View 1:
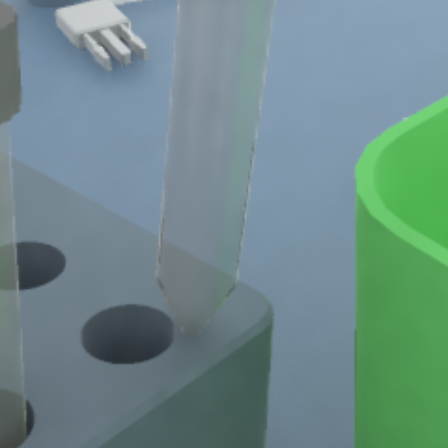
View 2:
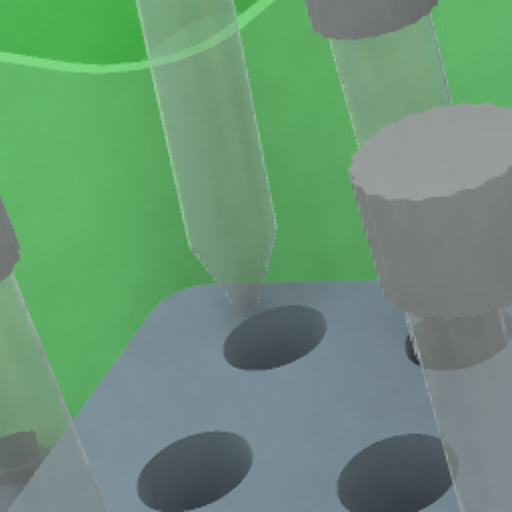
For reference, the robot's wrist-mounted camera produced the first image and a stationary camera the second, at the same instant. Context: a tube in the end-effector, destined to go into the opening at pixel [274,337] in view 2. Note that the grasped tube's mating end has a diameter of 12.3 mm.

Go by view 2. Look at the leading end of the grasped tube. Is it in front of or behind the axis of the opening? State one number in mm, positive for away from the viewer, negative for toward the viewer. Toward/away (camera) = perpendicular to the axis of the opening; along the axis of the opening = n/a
+9.4
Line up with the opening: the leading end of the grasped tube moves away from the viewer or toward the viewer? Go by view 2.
toward
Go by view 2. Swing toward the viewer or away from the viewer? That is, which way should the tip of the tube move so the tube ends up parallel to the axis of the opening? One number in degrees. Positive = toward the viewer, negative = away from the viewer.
-5
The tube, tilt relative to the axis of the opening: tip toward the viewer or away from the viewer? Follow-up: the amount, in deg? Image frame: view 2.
toward, 5 deg
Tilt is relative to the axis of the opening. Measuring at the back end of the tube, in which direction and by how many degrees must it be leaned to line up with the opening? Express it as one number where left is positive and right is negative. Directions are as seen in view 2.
+6°
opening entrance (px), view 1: (128, 333)
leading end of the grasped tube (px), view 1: (191, 329)
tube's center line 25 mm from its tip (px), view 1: (205, 200)
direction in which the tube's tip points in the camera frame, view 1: [-0.14, 0.87, 0.48]
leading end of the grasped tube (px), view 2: (247, 306)
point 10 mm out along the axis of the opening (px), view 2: (255, 275)
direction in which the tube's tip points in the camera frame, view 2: [0.13, 0.93, 0.35]
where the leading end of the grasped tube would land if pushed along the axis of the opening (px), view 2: (247, 308)
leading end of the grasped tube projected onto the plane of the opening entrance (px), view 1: (191, 331)
